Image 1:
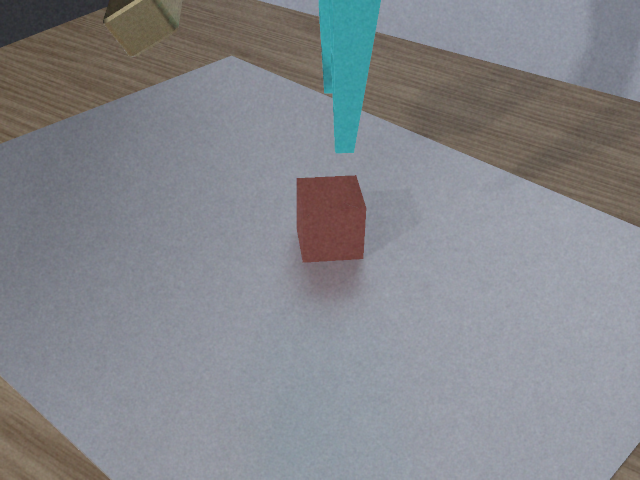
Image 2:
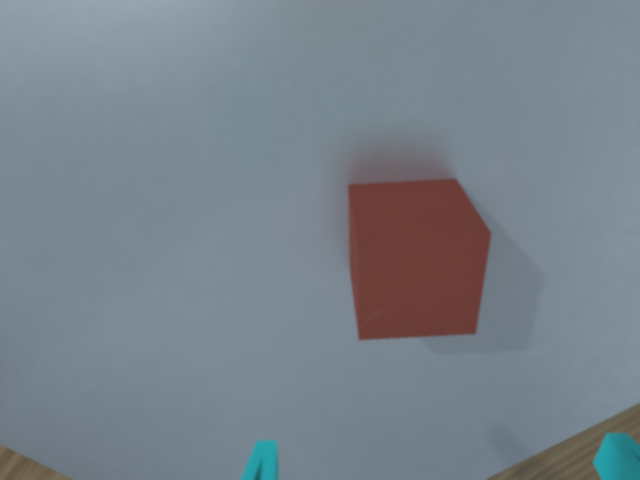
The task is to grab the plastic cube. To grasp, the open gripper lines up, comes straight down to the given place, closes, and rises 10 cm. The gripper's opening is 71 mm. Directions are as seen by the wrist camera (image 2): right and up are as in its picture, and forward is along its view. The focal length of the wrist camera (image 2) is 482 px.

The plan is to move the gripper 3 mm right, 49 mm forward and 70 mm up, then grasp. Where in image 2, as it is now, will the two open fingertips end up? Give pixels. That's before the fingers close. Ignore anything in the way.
(300, 169) and (520, 167)

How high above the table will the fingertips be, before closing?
16 mm

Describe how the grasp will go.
The fingers miss it, and close on air.

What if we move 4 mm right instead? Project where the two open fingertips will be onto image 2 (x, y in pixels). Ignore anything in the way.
(297, 457) and (618, 450)

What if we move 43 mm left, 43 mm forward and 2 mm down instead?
(152, 399) and (382, 395)

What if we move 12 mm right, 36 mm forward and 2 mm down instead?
(328, 406) and (568, 401)

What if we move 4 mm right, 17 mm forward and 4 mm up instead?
(299, 410) and (577, 404)
